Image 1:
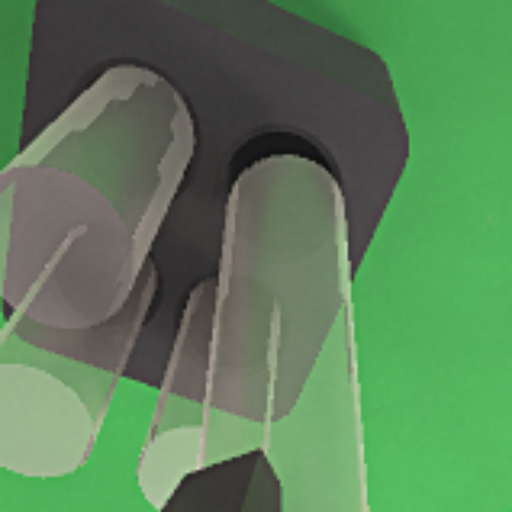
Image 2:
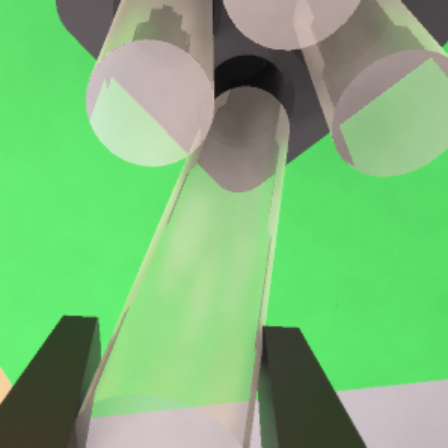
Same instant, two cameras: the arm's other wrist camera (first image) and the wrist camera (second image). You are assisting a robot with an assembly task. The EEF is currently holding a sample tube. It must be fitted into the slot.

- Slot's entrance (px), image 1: (277, 197)
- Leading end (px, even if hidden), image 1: (285, 213)
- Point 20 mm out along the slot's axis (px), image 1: (273, 227)
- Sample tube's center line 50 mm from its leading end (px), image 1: (283, 351)
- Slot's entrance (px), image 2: (244, 102)
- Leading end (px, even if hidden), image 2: (245, 129)
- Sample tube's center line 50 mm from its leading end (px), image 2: (224, 209)
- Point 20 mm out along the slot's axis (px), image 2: (247, 129)
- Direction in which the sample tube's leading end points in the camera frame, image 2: [0.21, -0.65, 0.73]
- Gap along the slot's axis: 14 mm
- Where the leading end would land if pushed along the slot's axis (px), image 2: (243, 110)
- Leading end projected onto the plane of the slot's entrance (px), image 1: (288, 192)

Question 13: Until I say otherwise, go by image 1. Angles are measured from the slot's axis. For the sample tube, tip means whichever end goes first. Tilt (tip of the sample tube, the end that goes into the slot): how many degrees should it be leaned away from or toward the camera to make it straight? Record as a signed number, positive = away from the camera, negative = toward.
9°

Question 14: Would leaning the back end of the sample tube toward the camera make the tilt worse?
No

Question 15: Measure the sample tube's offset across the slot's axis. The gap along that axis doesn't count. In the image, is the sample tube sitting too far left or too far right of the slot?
Right

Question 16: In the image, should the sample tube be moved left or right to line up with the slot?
Left

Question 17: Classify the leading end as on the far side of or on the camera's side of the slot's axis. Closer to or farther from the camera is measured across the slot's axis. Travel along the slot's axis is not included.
Camera's side

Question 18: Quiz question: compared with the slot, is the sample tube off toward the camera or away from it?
Toward it

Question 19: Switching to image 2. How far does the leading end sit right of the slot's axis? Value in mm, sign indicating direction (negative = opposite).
-1

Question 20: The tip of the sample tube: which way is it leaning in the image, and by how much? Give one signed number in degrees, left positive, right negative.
-8°

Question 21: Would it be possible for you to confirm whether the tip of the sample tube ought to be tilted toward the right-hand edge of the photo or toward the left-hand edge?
It ought to be tilted toward the left-hand edge.
